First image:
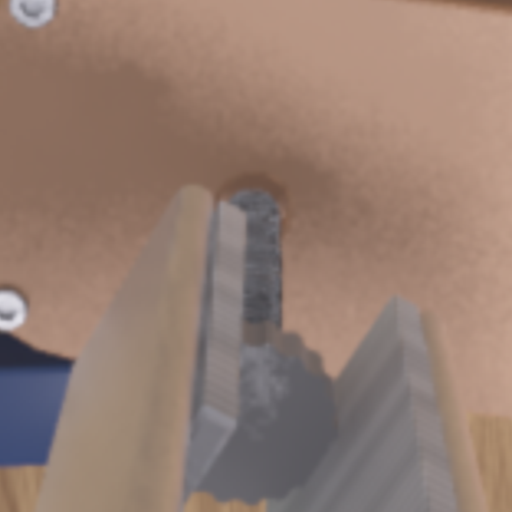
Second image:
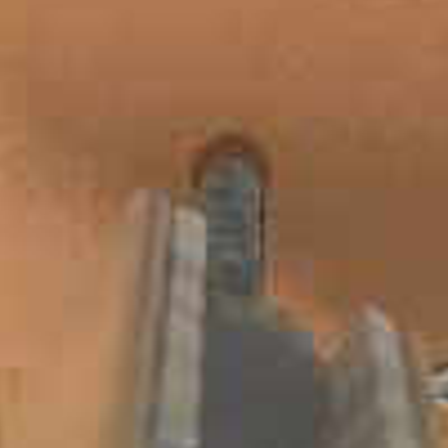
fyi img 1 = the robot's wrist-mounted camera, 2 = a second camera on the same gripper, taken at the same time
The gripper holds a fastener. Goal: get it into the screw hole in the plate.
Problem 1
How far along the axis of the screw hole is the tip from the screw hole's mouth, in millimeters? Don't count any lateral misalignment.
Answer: 2.8 mm

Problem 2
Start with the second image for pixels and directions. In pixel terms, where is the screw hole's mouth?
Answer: [230, 174]

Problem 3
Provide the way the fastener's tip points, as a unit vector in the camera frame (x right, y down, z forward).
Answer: [0.06, -0.37, 0.93]

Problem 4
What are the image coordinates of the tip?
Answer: [231, 190]

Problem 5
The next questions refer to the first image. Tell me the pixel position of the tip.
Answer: [252, 214]

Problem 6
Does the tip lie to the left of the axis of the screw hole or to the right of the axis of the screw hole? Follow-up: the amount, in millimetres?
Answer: left, 0.2 mm

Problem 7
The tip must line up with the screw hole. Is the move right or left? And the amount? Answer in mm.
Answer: right, 0.2 mm

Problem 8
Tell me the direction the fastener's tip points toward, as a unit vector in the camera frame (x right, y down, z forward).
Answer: [0.06, -0.38, 0.92]

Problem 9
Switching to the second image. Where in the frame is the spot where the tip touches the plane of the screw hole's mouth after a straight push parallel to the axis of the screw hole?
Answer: [232, 180]

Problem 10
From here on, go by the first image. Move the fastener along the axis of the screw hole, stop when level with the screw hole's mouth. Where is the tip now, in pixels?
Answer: [252, 204]

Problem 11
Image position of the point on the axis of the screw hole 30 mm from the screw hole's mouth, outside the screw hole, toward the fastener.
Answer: [249, 338]

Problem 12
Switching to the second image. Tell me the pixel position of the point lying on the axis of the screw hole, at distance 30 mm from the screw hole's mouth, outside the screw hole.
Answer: [228, 305]

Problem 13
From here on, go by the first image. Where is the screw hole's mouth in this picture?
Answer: [254, 210]

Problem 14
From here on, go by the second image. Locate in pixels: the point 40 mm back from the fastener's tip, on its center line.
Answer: [228, 387]

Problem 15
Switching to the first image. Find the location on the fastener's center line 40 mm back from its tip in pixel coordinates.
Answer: [245, 404]
